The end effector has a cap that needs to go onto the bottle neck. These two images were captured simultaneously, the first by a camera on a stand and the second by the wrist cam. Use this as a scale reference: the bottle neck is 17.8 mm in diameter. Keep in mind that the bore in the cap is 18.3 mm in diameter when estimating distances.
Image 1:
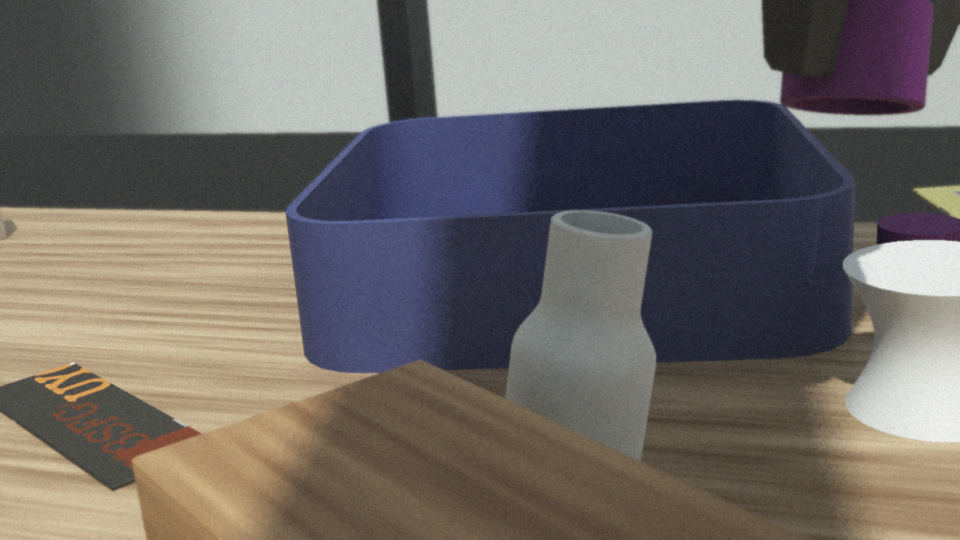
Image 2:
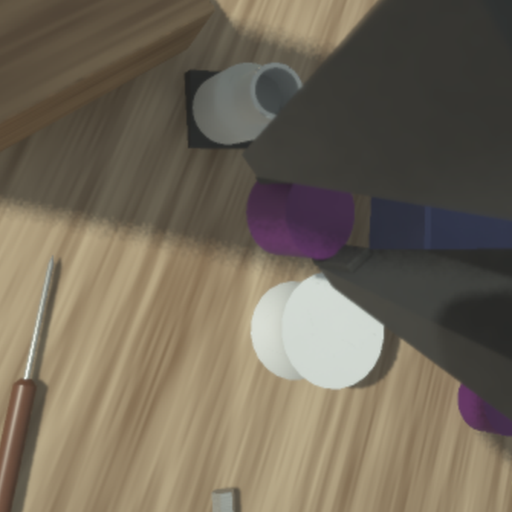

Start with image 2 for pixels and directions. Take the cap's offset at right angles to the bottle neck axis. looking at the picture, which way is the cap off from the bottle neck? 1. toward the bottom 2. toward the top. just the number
1

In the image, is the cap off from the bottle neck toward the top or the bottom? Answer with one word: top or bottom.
bottom

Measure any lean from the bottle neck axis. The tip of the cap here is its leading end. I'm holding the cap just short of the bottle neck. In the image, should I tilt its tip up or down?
Down

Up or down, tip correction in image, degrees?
Down 2°

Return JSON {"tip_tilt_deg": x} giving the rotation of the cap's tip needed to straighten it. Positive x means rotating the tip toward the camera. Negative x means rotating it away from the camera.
{"tip_tilt_deg": -15}

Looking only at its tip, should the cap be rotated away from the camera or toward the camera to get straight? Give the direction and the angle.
Away from the camera, 15°

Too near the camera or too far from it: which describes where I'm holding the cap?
Too near the camera.

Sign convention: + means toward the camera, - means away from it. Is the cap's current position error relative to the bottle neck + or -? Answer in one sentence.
The error is +.
